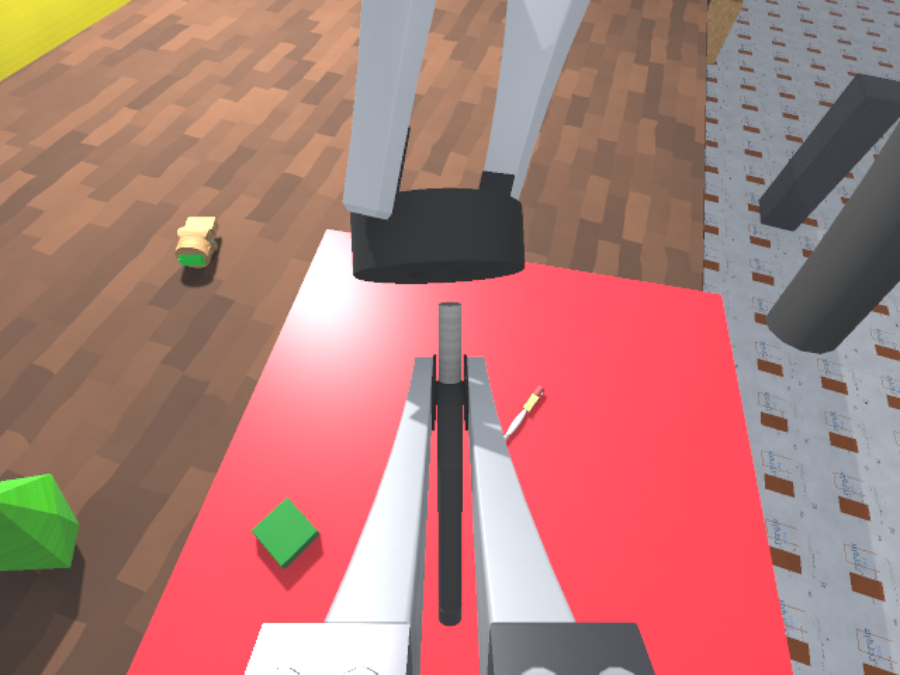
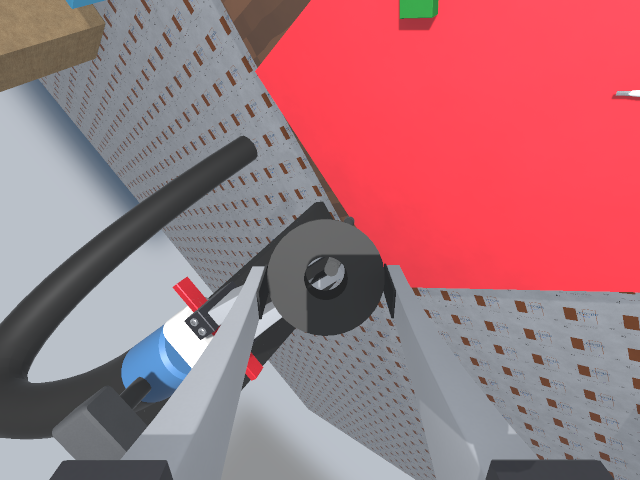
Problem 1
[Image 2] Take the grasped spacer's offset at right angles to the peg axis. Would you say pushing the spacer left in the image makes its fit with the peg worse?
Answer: Yes
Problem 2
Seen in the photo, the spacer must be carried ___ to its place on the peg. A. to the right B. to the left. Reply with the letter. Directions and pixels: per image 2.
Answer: A
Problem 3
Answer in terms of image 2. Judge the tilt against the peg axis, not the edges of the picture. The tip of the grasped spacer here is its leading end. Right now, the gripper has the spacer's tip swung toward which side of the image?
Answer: Left
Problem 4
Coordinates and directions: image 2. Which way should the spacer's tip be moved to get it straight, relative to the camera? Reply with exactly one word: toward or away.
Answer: toward
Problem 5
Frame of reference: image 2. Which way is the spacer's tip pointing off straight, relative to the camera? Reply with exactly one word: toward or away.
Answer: away
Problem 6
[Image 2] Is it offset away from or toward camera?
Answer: Toward
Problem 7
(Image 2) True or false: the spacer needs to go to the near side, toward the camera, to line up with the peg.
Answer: False
